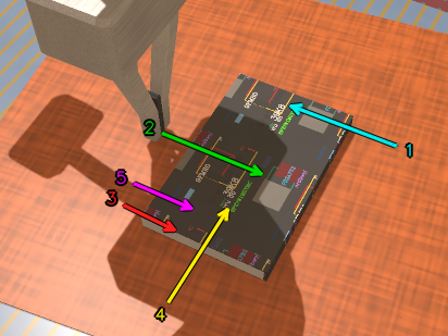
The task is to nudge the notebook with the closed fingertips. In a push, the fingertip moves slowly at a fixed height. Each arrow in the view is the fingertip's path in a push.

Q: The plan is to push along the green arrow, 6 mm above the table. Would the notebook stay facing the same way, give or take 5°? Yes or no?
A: Yes
